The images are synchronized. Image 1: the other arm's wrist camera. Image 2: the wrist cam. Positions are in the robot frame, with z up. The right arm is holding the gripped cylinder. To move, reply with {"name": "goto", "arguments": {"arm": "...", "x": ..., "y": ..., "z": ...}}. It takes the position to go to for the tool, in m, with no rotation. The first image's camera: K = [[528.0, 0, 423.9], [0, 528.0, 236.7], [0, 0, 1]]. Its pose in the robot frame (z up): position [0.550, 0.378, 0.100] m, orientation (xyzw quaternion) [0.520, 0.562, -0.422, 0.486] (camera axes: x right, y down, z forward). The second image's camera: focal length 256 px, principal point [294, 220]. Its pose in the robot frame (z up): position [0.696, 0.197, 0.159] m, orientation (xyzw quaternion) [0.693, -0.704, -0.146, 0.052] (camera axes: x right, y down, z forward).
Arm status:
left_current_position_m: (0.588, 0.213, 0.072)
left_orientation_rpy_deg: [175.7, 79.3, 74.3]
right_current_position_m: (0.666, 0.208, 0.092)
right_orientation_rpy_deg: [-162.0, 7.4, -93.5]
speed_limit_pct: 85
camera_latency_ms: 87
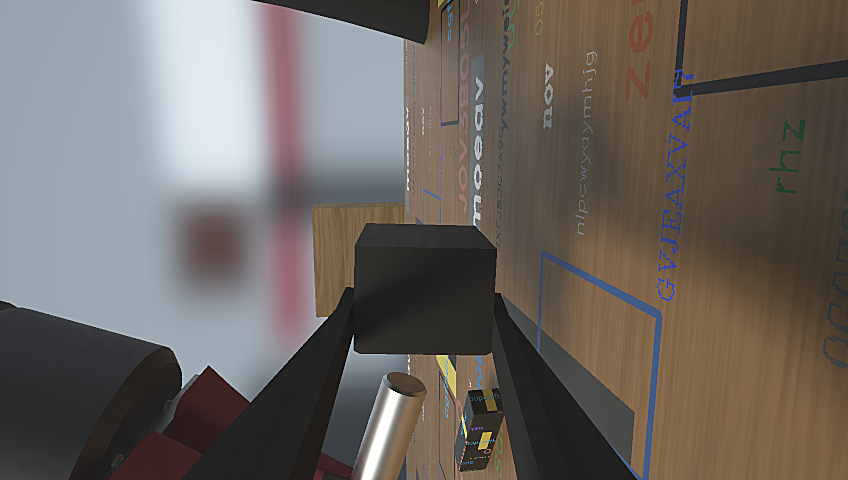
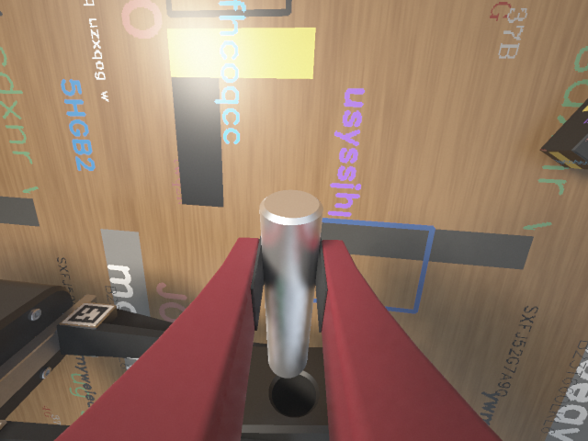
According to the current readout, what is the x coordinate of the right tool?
0.666

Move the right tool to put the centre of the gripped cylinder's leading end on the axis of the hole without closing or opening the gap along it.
{"name": "goto", "arguments": {"arm": "right", "x": 0.666, "y": 0.205, "z": 0.092}}

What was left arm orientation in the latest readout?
[175.7, 79.3, 74.3]
